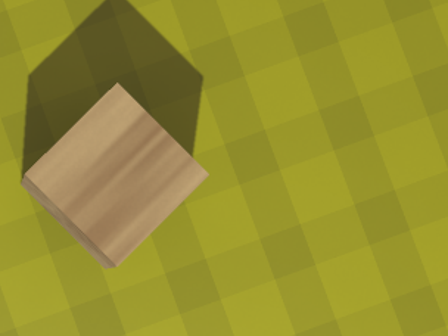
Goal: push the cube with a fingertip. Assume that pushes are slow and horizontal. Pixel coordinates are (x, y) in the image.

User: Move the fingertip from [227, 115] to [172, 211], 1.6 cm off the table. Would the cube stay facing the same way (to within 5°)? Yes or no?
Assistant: No
